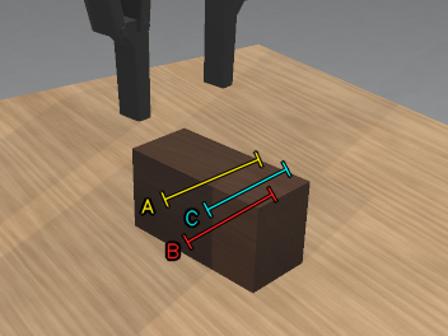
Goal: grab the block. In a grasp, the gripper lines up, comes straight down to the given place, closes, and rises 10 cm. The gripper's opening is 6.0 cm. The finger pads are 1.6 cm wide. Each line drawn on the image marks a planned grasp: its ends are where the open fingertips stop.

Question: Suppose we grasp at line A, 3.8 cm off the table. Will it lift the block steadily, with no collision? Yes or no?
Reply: Yes
